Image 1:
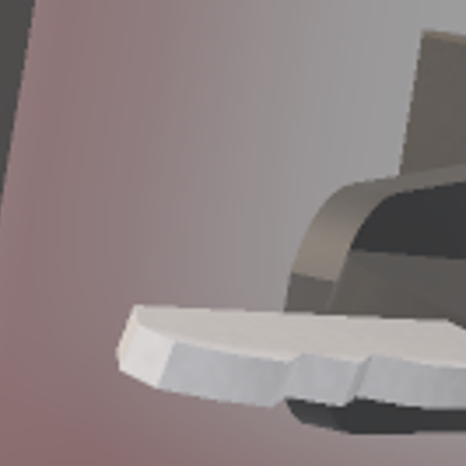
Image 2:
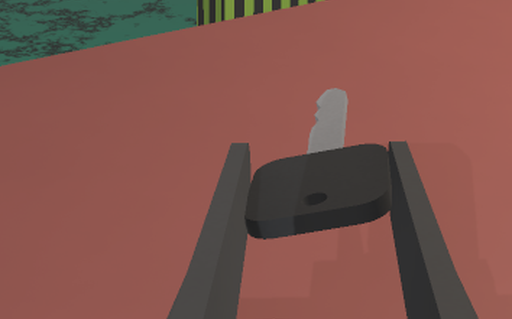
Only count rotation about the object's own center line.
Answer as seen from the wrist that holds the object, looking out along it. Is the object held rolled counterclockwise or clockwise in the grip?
counterclockwise

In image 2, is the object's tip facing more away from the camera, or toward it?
away
